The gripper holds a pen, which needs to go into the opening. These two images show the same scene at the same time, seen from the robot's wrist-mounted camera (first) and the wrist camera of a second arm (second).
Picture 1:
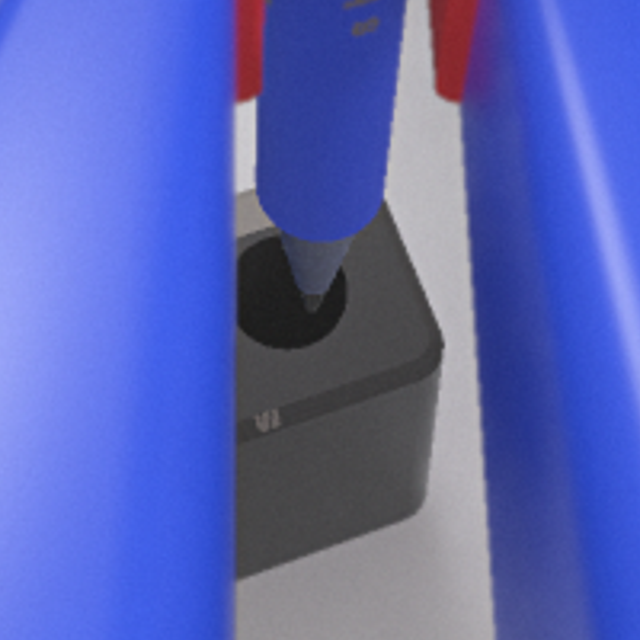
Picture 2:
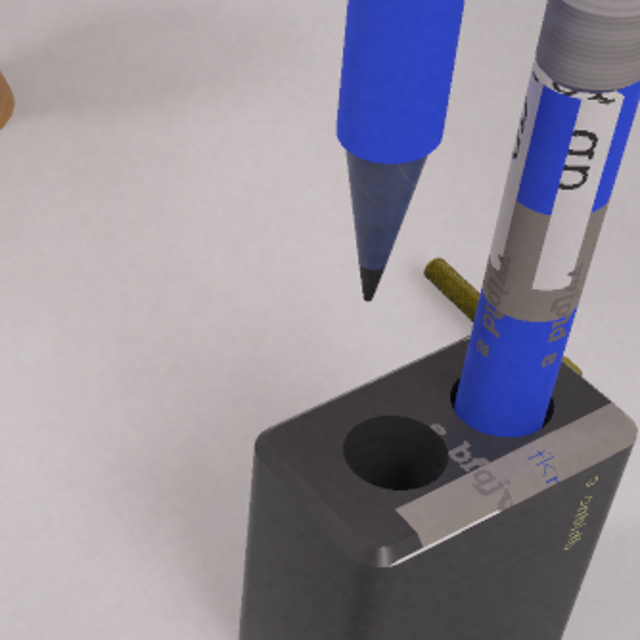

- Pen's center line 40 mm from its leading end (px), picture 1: (328, 46)
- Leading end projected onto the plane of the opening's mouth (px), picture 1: (312, 377)
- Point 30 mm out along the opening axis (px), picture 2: (437, 231)

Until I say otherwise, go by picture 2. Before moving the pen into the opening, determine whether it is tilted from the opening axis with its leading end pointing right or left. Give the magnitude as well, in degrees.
Right, 1.0°
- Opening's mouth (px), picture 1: (286, 291)
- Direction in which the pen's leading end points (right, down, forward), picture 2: [0.09, 0.61, 0.79]

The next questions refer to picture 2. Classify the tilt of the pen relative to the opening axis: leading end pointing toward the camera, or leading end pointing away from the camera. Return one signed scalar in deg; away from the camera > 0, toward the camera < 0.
2.8

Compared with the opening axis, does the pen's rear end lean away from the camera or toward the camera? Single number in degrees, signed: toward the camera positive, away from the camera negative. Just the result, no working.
2.8
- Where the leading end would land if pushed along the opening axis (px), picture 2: (352, 403)

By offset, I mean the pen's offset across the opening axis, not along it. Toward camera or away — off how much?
7 mm away from the camera.

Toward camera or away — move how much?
7 mm toward the camera.
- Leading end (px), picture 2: (368, 298)
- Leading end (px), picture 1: (311, 307)
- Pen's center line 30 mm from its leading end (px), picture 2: (399, 48)
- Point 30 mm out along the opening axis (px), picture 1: (280, 136)
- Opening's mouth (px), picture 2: (395, 452)

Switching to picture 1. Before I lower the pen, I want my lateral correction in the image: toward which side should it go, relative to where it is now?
The left.

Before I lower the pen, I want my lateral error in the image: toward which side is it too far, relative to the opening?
The right.
